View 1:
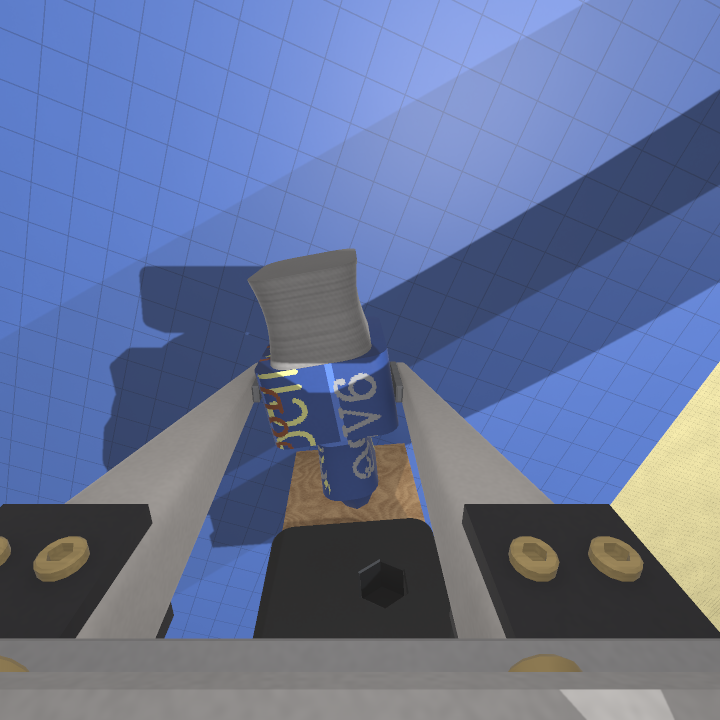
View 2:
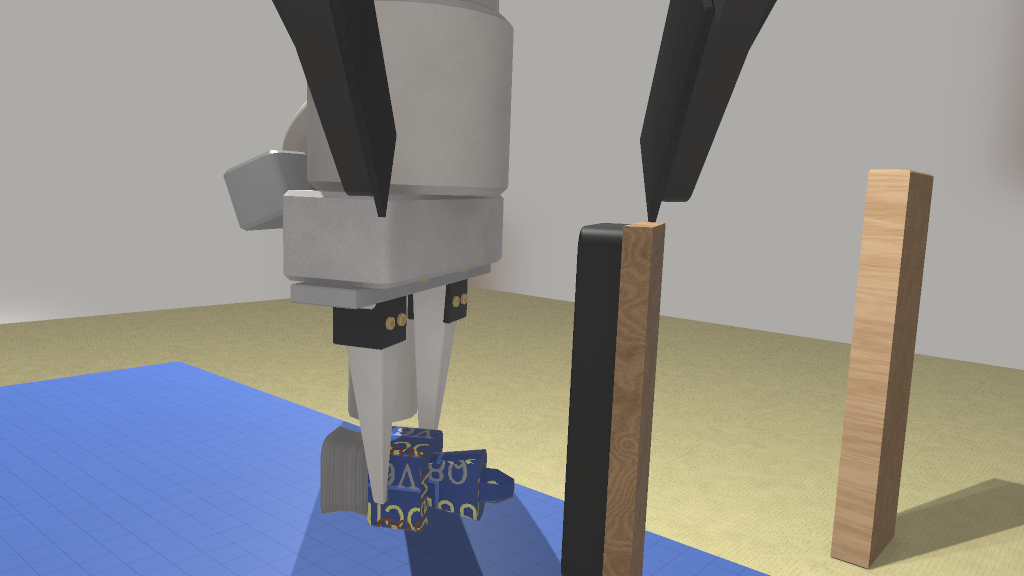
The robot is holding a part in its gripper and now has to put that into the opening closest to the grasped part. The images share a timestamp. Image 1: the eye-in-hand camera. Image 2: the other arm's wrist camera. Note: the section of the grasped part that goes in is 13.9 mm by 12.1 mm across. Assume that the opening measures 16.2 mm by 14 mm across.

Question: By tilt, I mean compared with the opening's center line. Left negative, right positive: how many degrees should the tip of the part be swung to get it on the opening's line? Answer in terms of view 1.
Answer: -6°

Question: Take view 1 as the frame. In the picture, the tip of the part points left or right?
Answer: right

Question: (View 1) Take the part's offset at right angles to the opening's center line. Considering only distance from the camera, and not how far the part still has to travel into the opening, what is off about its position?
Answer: It is too far from the camera

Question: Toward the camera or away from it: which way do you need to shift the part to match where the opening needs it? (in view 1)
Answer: Toward

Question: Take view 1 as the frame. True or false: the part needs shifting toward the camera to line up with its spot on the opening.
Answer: True

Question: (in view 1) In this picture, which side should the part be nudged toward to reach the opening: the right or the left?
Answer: It should be nudged toward the right.
